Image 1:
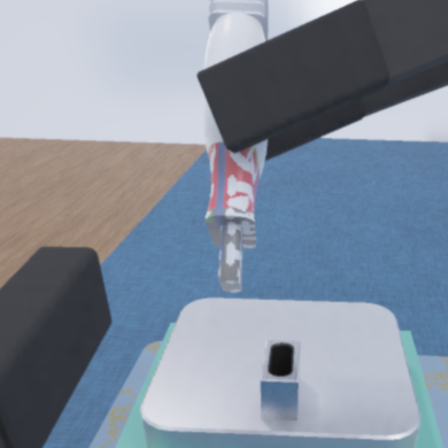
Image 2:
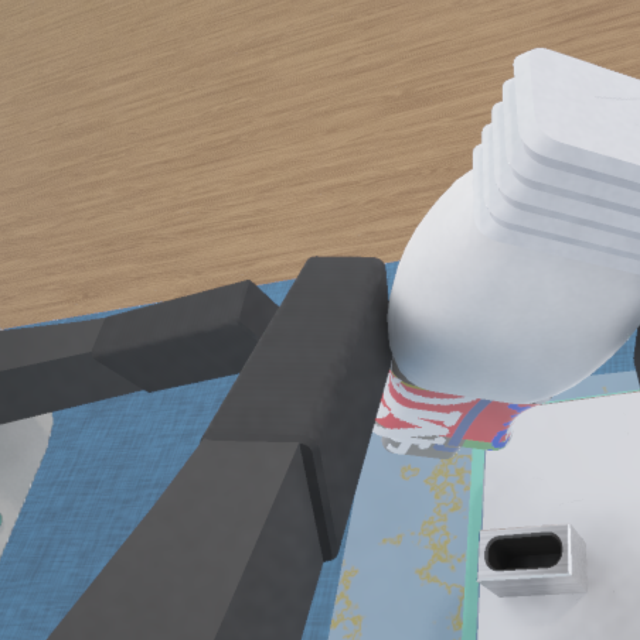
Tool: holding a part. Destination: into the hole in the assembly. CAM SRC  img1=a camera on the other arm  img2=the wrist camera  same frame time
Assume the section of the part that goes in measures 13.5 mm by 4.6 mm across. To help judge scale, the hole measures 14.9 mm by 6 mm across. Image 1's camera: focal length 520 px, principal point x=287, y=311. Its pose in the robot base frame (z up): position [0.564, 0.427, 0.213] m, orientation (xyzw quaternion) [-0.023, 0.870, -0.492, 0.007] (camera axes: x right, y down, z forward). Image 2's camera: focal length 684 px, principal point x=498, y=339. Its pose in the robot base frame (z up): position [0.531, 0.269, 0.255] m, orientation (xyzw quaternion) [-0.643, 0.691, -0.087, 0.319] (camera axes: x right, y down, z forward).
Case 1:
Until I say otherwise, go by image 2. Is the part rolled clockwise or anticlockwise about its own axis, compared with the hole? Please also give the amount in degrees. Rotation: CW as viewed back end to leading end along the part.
4° anticlockwise
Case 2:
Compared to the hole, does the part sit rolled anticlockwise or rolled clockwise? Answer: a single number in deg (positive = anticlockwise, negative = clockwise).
+4
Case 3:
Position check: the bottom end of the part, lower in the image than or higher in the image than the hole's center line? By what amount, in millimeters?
11.8 mm higher
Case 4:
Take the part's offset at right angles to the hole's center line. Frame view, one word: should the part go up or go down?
down
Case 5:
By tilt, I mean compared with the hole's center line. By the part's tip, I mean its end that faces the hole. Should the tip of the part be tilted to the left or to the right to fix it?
The tip should be tilted to the right.
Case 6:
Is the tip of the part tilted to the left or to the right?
The tip is tilted to the left.
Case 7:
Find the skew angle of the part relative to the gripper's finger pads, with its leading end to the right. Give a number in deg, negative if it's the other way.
-22
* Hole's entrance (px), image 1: x=281, y=358
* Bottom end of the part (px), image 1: x=230, y=286
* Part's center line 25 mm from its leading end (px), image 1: x=234, y=185
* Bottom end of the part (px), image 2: x=418, y=444
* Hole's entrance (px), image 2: x=522, y=551
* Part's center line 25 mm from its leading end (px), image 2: x=464, y=377
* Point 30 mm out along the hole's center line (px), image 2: x=466, y=497
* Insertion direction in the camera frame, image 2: [0.33, 0.53, 0.78]
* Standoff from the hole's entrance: 28.1 mm
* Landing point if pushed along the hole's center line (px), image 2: x=475, y=499
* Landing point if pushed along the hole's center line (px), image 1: x=235, y=381
